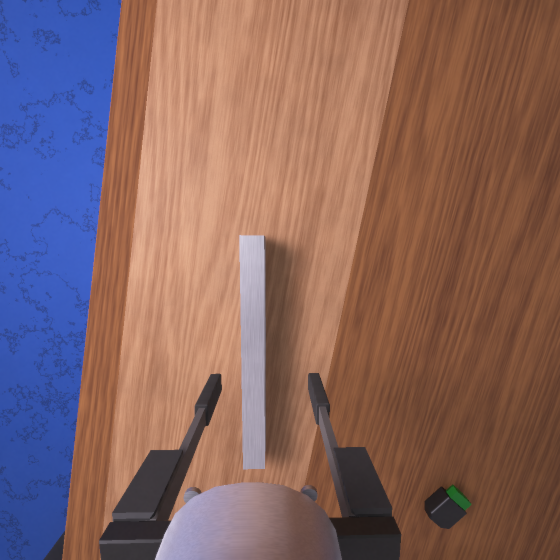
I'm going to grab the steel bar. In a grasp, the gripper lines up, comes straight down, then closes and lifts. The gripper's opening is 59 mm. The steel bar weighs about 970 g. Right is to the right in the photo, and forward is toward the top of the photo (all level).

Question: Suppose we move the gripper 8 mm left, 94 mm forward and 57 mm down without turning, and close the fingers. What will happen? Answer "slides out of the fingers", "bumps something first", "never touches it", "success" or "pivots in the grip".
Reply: pivots in the grip
